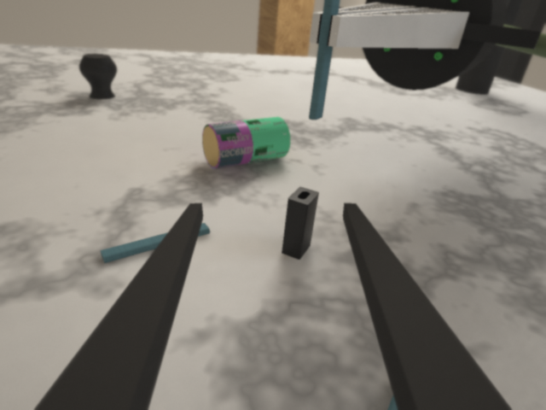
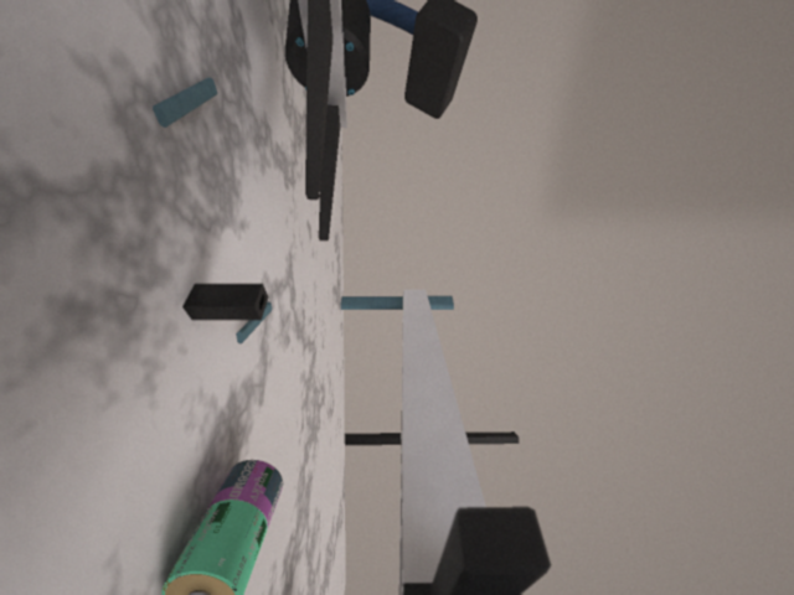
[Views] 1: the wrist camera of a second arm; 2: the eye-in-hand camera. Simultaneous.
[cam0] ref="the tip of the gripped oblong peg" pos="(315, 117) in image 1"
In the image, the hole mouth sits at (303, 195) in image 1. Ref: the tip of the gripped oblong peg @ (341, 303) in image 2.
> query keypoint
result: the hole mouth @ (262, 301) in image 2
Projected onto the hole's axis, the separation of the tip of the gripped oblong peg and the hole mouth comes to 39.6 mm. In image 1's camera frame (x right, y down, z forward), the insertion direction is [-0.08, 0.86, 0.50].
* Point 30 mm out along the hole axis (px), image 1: (311, 138)
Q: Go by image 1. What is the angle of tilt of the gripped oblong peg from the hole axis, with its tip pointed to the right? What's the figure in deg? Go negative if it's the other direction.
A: 0
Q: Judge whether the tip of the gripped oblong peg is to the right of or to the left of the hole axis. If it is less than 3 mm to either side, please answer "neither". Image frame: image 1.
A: neither
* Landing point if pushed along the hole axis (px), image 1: (304, 194)
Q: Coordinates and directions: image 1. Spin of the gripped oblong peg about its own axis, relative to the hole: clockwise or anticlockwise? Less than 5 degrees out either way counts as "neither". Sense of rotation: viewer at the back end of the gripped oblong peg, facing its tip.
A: Clockwise
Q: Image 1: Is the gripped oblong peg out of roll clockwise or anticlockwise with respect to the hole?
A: Clockwise
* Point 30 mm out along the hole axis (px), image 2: (322, 301)
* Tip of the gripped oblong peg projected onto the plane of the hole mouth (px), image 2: (261, 303)
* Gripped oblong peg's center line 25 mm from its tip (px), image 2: (391, 302)
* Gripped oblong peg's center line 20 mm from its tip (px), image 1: (322, 71)
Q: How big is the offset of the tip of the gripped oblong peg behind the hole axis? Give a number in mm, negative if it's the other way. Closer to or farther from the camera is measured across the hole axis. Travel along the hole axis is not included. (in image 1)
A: 0.9
